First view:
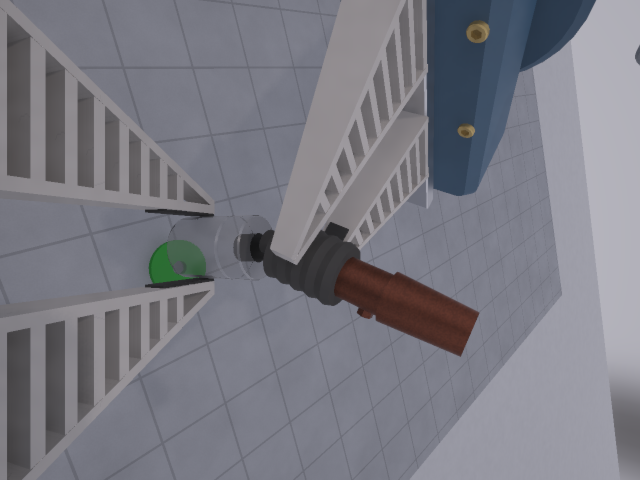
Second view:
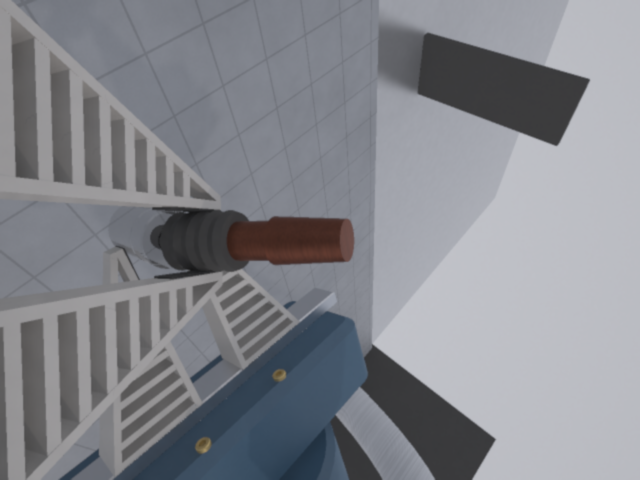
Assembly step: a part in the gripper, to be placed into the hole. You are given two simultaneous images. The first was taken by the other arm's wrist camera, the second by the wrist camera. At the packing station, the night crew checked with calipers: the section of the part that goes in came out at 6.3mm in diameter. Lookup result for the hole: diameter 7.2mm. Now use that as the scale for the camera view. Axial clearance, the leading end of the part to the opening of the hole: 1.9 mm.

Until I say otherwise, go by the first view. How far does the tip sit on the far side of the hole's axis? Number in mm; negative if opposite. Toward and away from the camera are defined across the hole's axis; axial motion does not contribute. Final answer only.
1
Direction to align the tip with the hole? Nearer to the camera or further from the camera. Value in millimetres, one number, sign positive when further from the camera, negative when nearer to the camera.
-1
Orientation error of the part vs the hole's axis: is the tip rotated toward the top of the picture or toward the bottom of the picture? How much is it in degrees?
up, 21°
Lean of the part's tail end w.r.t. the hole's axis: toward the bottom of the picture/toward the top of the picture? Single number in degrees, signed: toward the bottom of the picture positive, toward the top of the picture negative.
21
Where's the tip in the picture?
(266, 240)
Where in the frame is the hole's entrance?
(258, 247)
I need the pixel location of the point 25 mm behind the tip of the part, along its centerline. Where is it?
(352, 280)
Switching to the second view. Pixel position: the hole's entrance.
(171, 239)
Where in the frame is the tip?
(167, 241)
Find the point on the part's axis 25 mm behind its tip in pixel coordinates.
(244, 240)
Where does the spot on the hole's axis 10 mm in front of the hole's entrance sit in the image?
(189, 245)
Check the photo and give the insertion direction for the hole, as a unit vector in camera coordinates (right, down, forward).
[-0.73, -0.16, 0.66]
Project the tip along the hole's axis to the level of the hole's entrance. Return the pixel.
(164, 240)
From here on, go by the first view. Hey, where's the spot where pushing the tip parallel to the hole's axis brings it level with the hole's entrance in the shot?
(260, 240)
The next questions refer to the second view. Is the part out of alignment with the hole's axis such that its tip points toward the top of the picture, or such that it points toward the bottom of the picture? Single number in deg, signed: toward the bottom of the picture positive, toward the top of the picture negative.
14
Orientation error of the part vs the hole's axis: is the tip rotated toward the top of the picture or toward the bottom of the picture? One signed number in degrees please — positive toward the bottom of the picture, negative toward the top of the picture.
14
